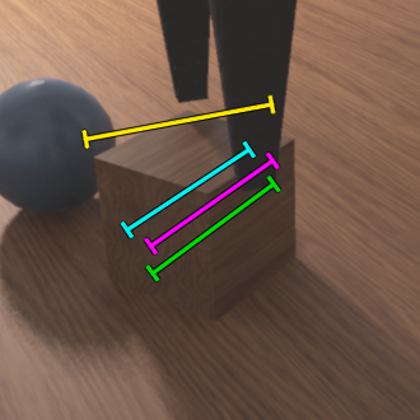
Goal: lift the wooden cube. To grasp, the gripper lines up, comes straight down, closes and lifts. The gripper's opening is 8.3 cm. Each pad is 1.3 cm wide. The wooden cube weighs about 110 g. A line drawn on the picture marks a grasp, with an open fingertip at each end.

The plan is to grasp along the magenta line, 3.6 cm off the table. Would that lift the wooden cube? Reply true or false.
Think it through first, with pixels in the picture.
Open fingertips: (150, 246) and (272, 160)
Way in: clear.
The fingers overlap it by 2.1 cm from their tips.
Width at the pads: 5.6 cm
Once gripped, the pads press on it head-on.
Weight: about 110 g
Center of mass: (200, 209), 0.9 cm horizontally from the middle of where it's gripped
The pads can hold that.
Answer: true
